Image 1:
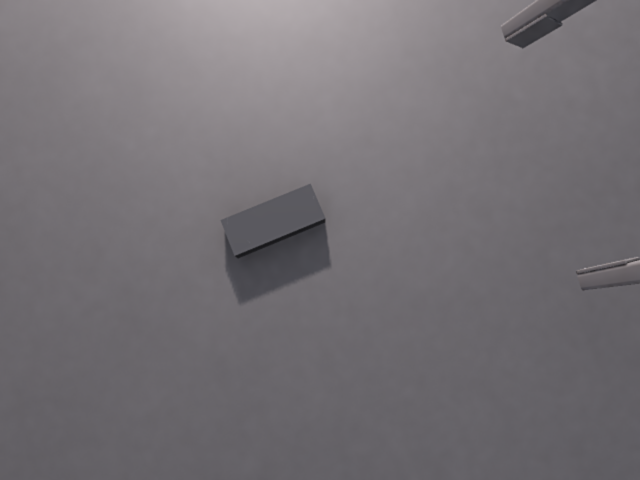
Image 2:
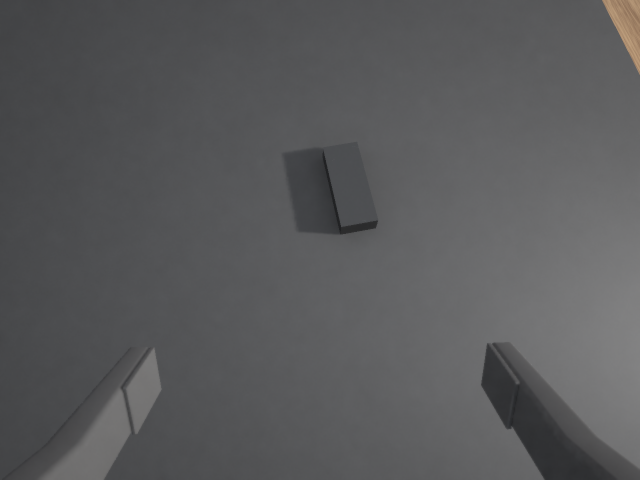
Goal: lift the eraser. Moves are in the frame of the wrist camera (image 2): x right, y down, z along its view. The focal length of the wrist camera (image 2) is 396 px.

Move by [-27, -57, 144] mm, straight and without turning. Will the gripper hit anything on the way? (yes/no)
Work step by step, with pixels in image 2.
Path of the gripper's tip: [321, 366] to [275, 198]
Height above the table: 97 mm to -16 mm
After 117 mm, a finger hits the eraser at [360, 223].
Answer: yes

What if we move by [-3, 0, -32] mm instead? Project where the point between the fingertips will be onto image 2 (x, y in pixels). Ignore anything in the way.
[303, 426]

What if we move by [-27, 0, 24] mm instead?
[234, 341]
